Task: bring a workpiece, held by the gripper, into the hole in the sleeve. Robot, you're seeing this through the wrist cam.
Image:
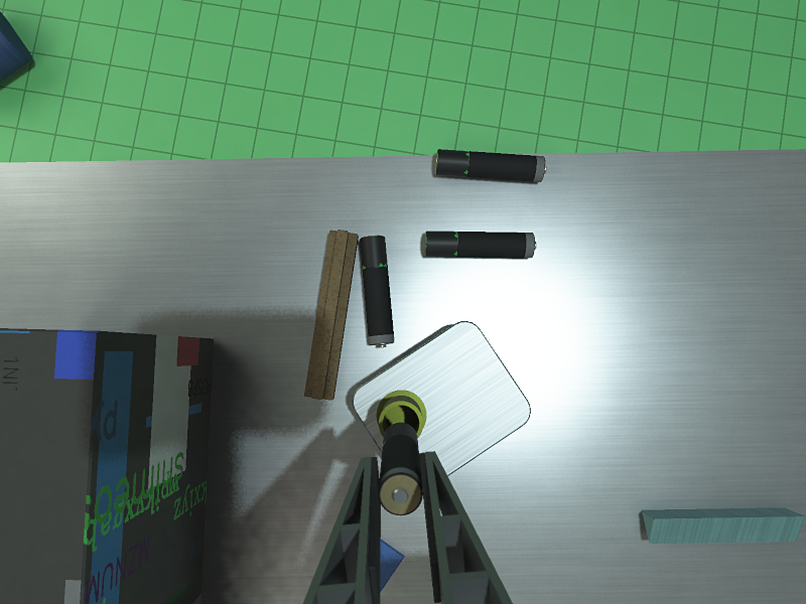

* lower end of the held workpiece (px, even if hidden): x=400, y=438
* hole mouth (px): x=401, y=423
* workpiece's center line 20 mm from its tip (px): x=400, y=460
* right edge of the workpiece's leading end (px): x=416, y=438
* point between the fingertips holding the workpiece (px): x=399, y=471
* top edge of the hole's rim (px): x=401, y=405
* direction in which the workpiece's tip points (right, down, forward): [0.00, -0.08, 1.00]
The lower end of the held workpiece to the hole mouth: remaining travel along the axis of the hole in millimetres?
Hard to tell from nearly end-on: probably 0 to 22 mm. A look from the side would help.
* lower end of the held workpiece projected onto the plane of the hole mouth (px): x=400, y=432
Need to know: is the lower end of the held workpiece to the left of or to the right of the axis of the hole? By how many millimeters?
0.0 mm
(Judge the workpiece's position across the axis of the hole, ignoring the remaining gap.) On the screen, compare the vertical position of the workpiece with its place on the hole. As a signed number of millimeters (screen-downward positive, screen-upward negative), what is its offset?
+2.8 mm
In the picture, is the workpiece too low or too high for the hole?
It's too low in the picture.
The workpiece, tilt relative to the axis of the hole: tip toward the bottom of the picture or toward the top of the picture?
up
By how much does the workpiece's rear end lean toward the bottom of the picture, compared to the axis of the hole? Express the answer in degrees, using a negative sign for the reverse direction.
+9
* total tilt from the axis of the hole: 9 degrees
